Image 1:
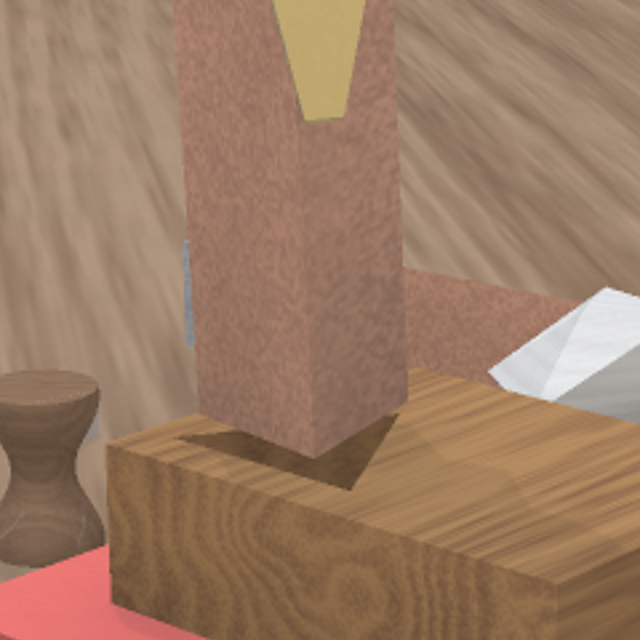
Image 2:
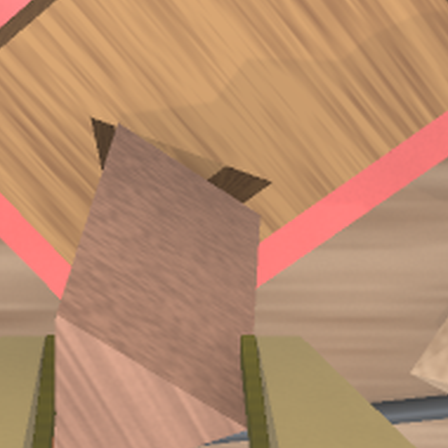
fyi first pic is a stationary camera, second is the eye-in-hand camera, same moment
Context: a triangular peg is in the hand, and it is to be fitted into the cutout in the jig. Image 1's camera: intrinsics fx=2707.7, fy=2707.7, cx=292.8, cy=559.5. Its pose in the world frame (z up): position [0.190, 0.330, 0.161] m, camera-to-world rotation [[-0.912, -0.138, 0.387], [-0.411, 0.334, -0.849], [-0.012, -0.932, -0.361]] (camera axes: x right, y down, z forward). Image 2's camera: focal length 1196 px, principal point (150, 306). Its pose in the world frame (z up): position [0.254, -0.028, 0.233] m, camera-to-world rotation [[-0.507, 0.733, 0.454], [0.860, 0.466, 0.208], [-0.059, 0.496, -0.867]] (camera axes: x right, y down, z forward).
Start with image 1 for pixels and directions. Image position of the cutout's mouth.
(307, 446)
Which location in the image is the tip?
(307, 423)
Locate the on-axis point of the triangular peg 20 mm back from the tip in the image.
(300, 280)
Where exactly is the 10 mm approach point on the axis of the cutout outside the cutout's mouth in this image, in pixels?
(306, 376)
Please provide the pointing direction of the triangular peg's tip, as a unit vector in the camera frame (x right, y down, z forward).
[0.05, 0.95, 0.32]
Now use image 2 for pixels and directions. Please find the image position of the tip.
(163, 205)
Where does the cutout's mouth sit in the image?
(163, 197)
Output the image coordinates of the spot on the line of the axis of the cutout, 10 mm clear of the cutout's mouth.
(160, 222)
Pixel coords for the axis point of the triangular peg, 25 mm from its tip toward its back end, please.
(147, 278)
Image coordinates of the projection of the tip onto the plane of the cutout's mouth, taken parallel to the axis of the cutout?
(164, 197)
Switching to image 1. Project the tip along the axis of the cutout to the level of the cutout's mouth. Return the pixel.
(307, 446)
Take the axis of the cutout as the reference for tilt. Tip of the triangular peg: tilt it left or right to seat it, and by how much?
Left by 2°
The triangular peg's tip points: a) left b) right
b
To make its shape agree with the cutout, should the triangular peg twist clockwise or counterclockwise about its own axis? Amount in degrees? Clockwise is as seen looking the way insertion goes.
14 deg counterclockwise
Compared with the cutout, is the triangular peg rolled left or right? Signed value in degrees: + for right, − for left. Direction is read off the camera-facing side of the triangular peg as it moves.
-14
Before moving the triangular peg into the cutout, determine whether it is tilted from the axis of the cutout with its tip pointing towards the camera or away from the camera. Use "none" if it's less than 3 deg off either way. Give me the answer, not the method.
none
